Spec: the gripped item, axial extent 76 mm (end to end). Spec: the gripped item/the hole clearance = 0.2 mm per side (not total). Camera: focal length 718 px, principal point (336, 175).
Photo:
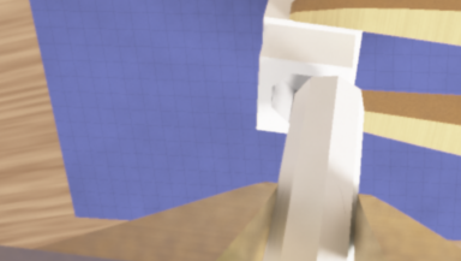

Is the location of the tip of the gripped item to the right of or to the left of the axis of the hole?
right
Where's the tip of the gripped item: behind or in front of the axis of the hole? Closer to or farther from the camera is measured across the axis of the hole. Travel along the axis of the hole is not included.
in front
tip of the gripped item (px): (329, 103)
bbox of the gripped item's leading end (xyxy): [295, 75, 363, 129]
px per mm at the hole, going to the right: 3.5
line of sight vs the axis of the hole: 37 deg
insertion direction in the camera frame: [0.07, -0.67, 0.74]
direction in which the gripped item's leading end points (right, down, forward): [0.07, -0.67, 0.74]
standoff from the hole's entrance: 12 mm
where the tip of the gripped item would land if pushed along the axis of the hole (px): (332, 77)
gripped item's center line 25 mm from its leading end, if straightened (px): (321, 166)
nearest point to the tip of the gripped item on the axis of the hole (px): (298, 127)
